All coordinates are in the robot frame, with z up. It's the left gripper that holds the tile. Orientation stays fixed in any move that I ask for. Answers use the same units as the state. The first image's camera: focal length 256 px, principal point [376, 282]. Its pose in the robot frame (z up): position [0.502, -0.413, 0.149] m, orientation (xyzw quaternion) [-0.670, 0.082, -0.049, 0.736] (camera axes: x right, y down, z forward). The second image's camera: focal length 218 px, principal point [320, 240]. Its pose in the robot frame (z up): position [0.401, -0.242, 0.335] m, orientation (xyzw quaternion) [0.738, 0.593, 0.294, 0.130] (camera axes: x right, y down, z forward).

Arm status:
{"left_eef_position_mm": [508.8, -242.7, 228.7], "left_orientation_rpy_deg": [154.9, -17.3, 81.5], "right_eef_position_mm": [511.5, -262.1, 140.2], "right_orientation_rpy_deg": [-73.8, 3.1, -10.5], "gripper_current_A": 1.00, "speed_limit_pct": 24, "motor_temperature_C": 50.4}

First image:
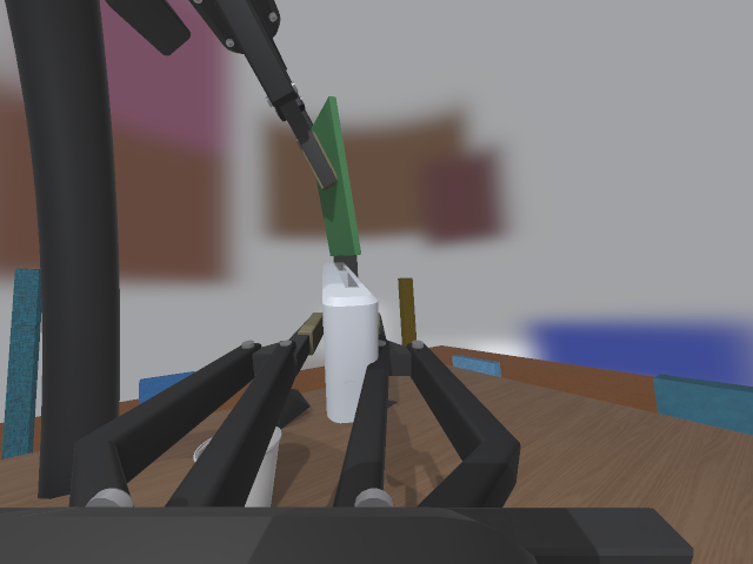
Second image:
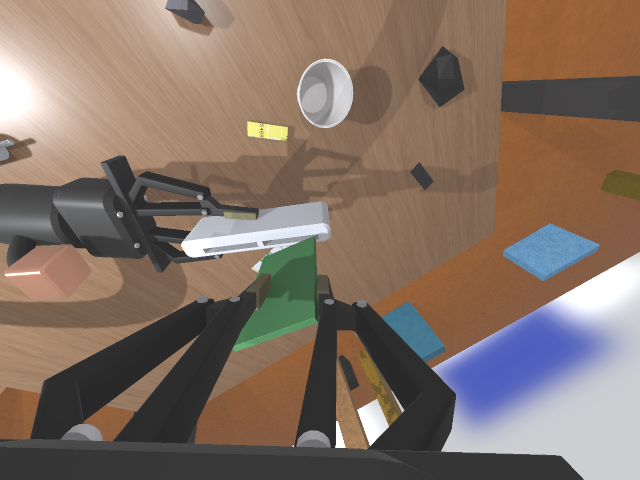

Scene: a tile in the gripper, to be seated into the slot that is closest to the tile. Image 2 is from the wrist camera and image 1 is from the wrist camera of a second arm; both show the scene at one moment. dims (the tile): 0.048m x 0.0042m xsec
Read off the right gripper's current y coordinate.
-262.1
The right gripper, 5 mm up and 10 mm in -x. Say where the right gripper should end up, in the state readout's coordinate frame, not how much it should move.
[501.5, -262.1, 145.2]
